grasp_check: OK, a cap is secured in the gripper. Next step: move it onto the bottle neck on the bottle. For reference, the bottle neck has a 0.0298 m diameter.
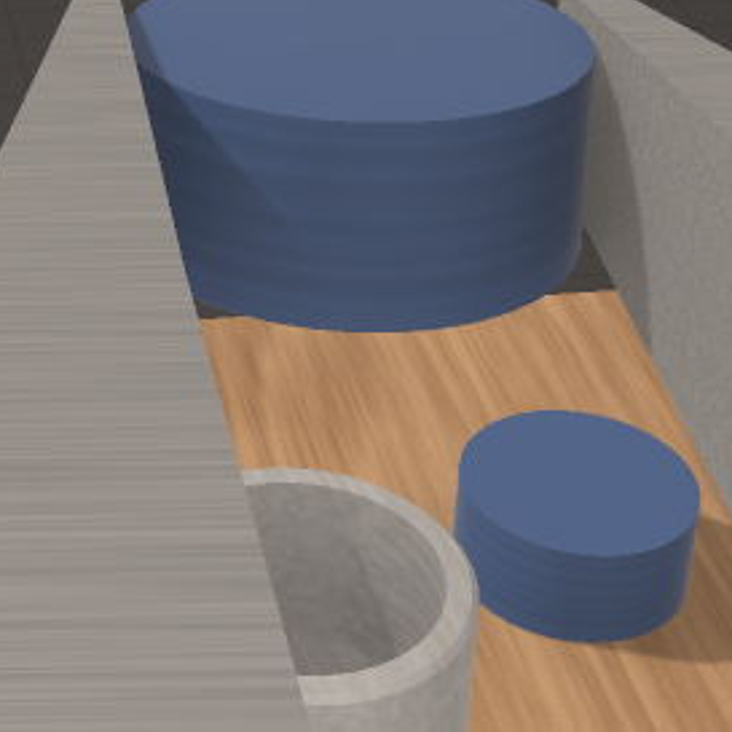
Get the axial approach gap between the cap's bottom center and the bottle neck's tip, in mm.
34 mm

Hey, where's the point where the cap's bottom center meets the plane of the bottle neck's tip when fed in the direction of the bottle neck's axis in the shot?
(325, 585)

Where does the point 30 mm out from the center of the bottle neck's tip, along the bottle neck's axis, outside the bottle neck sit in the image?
(315, 266)

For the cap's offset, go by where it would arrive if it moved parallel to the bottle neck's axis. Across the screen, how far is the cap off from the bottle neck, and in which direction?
2 mm to the right

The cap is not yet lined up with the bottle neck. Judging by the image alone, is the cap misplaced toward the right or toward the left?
Toward the right

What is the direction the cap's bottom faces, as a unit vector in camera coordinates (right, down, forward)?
[0.01, 0.95, 0.32]

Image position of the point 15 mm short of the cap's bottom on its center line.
(354, 45)

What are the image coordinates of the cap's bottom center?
(347, 230)

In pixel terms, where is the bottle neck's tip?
(298, 573)

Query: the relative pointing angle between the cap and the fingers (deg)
90 deg

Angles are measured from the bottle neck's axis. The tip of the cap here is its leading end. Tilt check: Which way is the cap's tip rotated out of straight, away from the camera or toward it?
The tip is rotated 6° toward the camera.

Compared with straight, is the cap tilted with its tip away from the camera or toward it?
It's tilted with its tip toward the camera.

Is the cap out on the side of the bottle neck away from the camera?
No

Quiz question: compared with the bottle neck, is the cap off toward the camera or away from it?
Toward it

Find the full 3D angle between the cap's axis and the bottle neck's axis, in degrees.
6 deg
